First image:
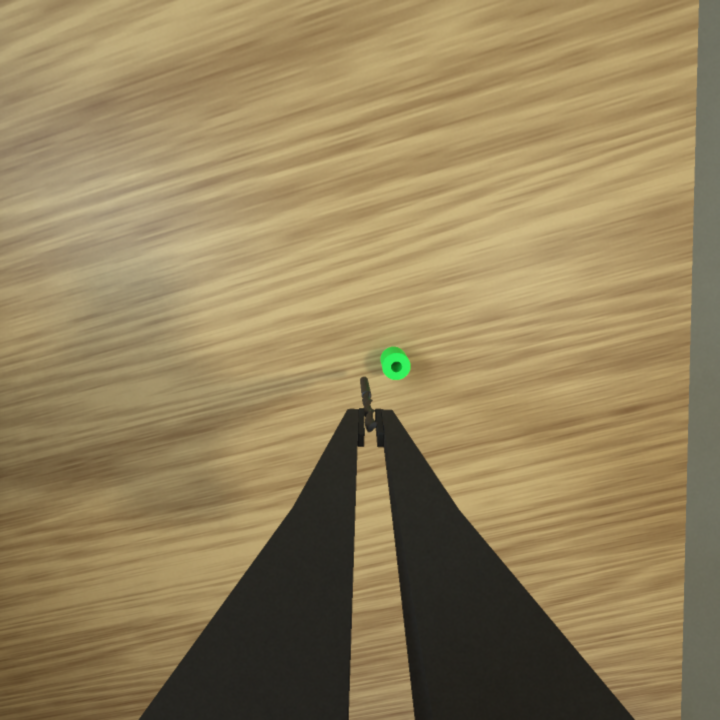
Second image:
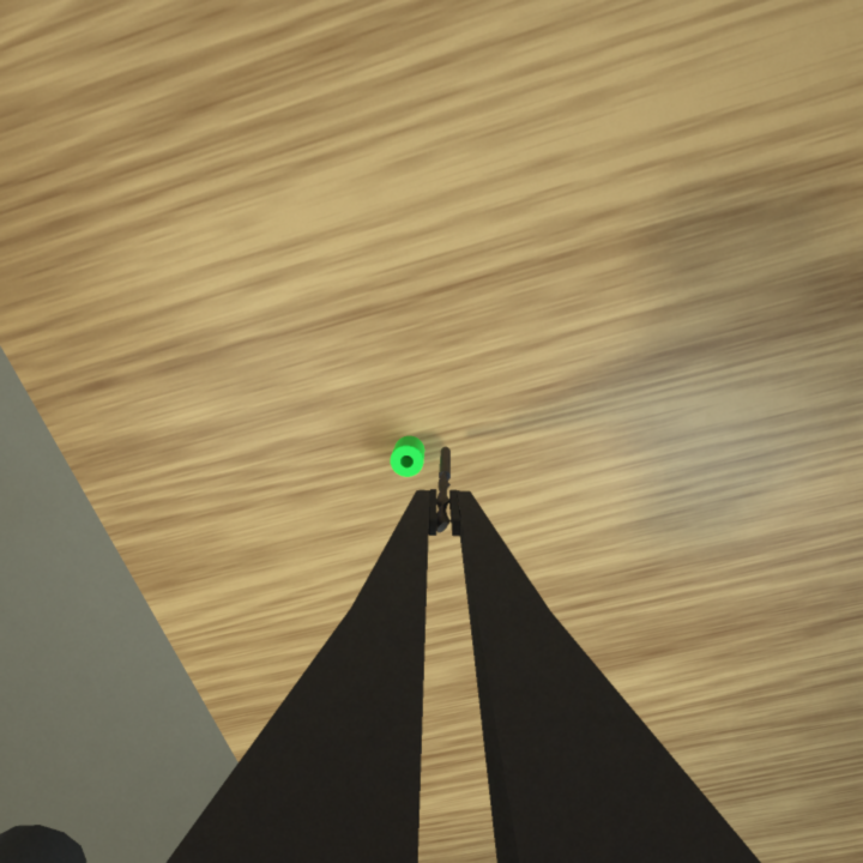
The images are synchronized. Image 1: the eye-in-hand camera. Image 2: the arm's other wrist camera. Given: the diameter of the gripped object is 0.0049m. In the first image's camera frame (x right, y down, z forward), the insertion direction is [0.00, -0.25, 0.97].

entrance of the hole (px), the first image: (396, 366)
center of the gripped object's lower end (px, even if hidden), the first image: (363, 380)
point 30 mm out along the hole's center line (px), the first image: (403, 384)
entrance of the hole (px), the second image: (406, 461)
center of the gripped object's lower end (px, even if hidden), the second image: (445, 450)
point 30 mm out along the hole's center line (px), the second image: (400, 486)
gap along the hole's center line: 3.9 mm
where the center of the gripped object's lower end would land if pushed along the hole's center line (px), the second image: (445, 448)
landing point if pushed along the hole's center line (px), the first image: (363, 378)
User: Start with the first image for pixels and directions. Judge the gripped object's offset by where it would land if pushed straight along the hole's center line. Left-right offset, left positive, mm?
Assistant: 20.5 mm
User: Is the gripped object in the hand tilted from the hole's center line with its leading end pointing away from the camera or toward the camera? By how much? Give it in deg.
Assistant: away, 3 degrees
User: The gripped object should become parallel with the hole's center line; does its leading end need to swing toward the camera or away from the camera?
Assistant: toward
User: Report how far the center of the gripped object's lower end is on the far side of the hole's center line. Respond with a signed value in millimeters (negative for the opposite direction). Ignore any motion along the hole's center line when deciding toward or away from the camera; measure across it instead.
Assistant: +3.0
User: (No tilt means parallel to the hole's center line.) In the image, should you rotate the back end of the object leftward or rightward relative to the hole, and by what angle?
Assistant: Leftward, 3°
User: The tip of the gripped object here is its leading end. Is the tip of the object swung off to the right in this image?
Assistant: No.
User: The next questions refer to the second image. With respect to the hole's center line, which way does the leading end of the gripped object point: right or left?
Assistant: right
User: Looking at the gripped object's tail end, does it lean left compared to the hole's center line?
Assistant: yes
